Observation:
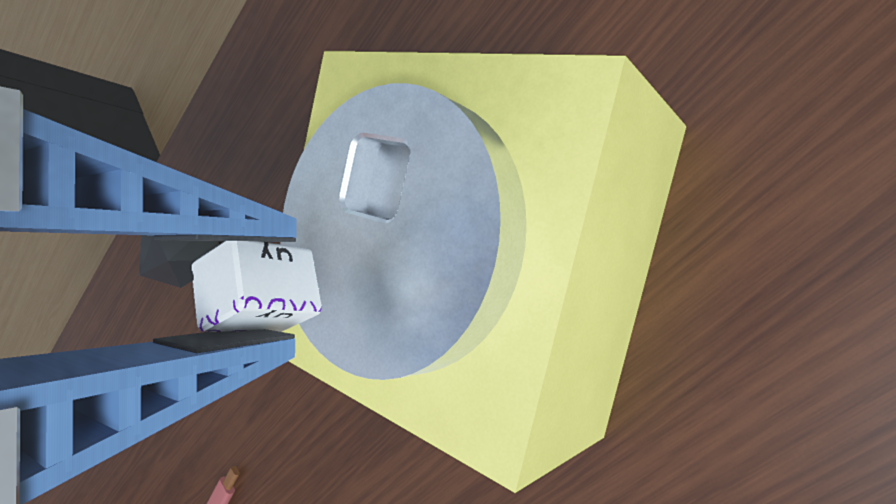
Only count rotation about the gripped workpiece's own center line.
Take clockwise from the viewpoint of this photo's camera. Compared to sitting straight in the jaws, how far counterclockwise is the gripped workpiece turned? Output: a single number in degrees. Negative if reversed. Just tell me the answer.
23
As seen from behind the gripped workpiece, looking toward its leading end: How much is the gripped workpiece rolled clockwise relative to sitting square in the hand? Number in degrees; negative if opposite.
-23
